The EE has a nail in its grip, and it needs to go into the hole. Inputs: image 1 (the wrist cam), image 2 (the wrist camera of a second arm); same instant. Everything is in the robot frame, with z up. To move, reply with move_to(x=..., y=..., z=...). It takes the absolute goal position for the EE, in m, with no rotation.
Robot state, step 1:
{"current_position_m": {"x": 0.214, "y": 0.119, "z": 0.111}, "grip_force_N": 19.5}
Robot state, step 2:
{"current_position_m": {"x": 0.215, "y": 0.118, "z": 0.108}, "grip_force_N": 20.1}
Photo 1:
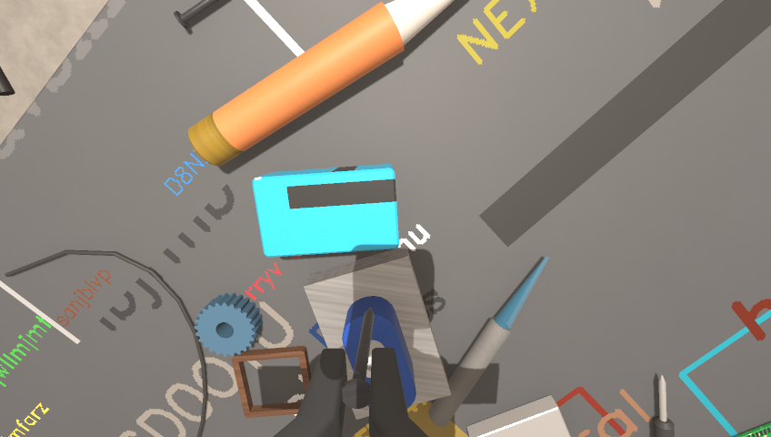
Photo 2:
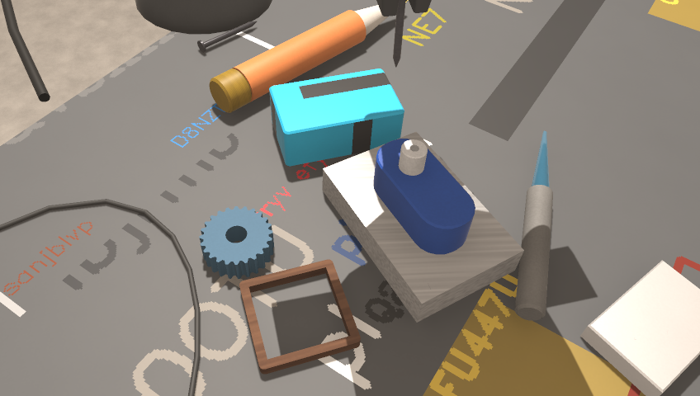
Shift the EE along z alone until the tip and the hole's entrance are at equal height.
move_to(x=0.215, y=0.118, z=0.095)
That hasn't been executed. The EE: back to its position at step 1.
move_to(x=0.214, y=0.119, z=0.111)
